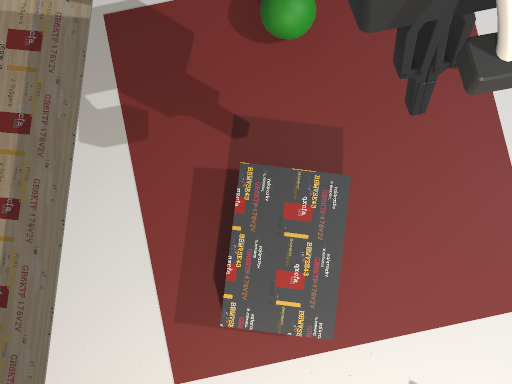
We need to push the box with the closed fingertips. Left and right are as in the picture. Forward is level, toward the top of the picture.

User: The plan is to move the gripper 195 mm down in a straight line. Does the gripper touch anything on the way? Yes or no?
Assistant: Yes
